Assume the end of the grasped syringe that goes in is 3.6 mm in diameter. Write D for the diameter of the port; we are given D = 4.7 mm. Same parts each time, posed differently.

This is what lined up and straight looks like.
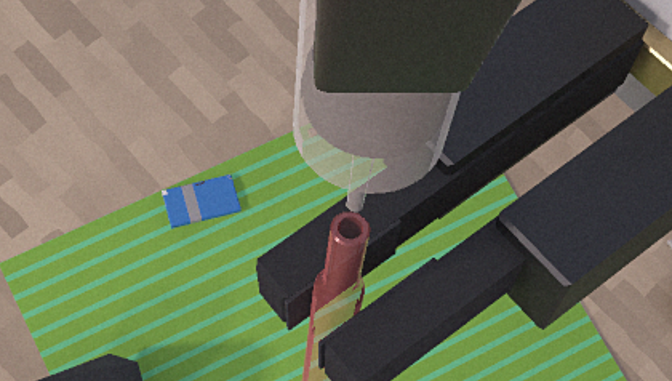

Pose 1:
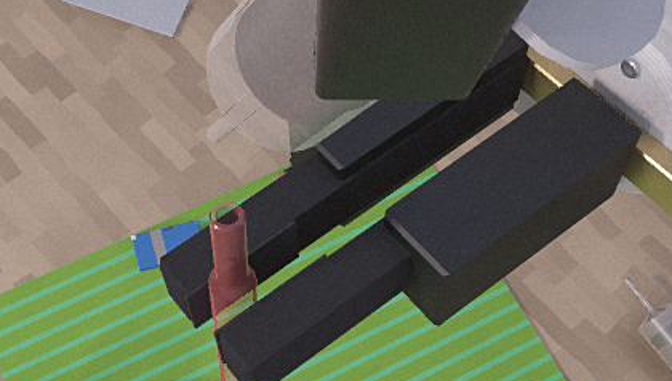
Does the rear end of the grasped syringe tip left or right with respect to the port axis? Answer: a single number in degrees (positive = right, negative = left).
26
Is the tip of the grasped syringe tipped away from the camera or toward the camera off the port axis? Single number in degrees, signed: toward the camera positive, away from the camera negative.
-18
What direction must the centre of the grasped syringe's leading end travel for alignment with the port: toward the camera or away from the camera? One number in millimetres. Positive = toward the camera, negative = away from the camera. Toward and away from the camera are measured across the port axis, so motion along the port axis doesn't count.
-0.1
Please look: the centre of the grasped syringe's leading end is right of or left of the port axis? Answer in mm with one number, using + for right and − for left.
-1.2
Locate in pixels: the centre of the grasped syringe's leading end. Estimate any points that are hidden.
(214, 135)
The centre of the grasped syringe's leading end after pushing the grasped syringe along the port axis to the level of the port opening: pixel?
(221, 216)
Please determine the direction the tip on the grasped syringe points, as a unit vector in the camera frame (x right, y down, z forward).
[-0.44, 0.24, 0.87]

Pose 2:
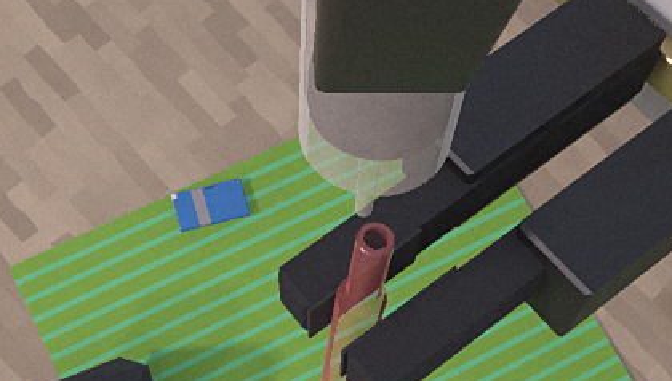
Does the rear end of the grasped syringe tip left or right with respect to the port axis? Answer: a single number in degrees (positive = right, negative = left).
-2
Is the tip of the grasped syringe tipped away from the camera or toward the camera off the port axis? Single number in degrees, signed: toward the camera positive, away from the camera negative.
0
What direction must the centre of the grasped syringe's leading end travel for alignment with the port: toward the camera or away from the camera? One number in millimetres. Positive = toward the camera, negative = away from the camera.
-0.9
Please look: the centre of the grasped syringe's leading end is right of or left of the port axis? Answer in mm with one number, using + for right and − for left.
-3.3
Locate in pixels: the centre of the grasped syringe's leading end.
(363, 209)
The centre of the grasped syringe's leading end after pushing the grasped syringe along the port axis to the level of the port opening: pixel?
(357, 238)
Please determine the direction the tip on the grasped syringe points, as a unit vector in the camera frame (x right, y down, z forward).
[0.03, 0.45, 0.89]
